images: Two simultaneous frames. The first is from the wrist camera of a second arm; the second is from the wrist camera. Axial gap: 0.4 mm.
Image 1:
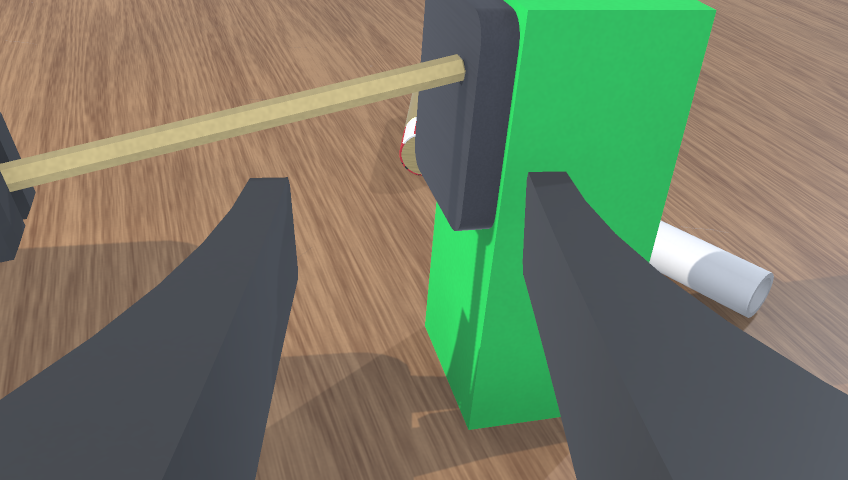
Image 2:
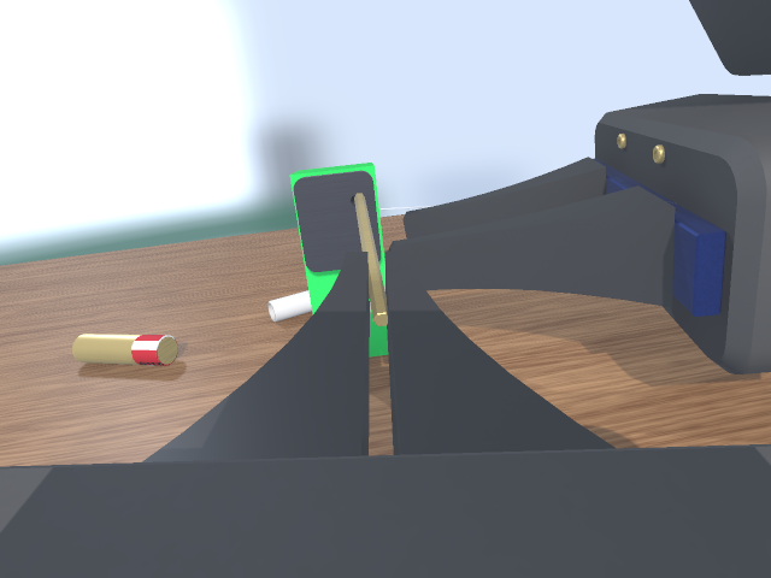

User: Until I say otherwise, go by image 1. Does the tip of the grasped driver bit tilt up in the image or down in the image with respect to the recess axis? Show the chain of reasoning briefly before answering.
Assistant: Tip at (461, 66)
50 mm back along its center line: (129, 147)
If it were straight, that would be at (111, 73)
The difference has a component of 75.6 px down in the image
At about 7.32 px/mm, that's 75.6 / 7.32 = 10.3 mm
Its tail end leans asin(10.3 / 50) = 12° that way, so its tip points up in the image
Final answer: up
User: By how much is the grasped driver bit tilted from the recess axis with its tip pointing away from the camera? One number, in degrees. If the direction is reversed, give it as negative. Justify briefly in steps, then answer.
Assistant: If it were straight, the grasped driver bit would be seen about 72° from end-on
It's seen about 75° from end-on
Its tail end leans 75 - 72 = 3° farther from the camera, so its tip points closer to the camera
Final answer: -3
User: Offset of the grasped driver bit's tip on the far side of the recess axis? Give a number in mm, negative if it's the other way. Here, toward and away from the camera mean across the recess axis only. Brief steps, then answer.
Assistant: Tip at (461, 66), recess at (460, 71)
Gap along the axis ≈ 0.4 mm
Pushed straight in, it lands at (464, 66)
Its miss has a component of 3.8 px closer to the camera
Scale that way ≈ 2.03 px/mm
Offset = 3.8 / 2.03 = 1.9 mm
Final answer: -1.9
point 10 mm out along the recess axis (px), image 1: (397, 72)
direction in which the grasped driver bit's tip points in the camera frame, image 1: [0.95, -0.26, 0.16]
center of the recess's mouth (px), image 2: (355, 200)
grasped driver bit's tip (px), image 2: (359, 197)
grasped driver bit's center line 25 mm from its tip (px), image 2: (363, 221)
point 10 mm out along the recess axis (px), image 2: (355, 204)
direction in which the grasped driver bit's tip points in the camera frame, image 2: [-0.11, -0.49, 0.86]
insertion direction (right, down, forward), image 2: [-0.06, -0.31, 0.95]
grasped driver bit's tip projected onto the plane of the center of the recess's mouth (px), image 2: (359, 197)
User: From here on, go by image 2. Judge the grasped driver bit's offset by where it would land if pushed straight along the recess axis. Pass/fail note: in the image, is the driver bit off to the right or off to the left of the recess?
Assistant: Off to the right
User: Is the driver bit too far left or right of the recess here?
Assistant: right
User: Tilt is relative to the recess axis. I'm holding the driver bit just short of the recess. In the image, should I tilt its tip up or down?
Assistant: Down
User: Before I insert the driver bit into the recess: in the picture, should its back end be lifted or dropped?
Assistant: Lifted
